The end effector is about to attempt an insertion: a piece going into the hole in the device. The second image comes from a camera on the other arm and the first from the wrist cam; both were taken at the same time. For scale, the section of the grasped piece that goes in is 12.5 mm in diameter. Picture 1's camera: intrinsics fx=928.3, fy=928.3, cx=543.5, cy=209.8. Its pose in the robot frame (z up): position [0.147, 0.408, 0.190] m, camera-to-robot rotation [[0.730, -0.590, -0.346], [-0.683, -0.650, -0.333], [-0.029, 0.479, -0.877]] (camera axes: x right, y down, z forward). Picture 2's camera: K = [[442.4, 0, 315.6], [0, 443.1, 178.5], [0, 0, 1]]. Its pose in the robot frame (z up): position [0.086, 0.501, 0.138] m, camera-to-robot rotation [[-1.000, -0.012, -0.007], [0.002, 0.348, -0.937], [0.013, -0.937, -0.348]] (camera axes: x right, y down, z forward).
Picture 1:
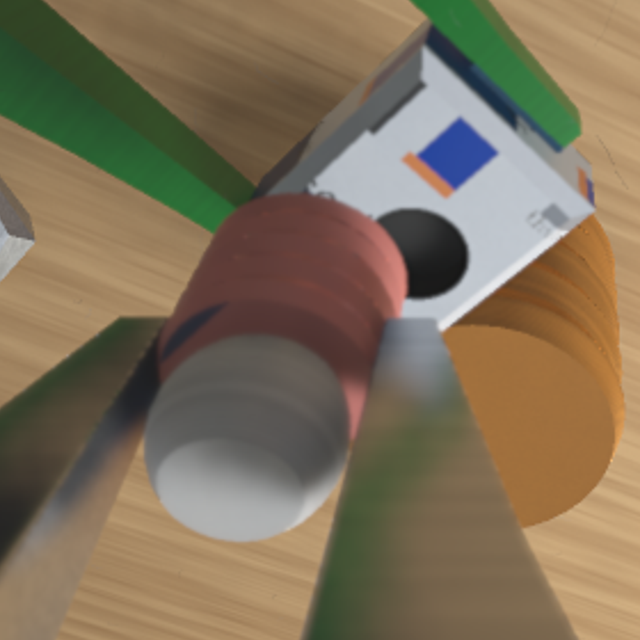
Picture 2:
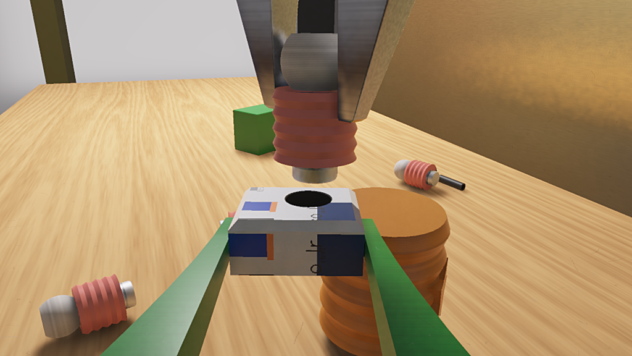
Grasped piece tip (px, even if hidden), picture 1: (317, 250)
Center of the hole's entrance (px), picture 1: (414, 255)
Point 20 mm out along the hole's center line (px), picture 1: (393, 348)
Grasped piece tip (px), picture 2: (314, 177)
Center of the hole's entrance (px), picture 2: (308, 198)
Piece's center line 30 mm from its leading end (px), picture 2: (315, 65)
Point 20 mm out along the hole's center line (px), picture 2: (308, 135)
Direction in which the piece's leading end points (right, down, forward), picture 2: [-0.01, 0.96, 0.29]
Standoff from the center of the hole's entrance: 11.0 mm
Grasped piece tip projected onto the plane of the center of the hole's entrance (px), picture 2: (314, 214)
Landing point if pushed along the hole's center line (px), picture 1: (335, 205)
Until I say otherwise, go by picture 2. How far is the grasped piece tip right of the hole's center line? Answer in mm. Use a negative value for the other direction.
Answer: 1.8
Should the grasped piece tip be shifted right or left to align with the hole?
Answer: Left
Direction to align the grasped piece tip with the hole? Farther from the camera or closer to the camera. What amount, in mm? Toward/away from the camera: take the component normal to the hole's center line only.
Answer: Farther, 12.4 mm
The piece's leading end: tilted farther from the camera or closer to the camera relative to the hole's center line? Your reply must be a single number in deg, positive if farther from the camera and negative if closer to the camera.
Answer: -1
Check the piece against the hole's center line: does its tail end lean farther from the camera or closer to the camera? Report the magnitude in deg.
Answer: Farther, 1°
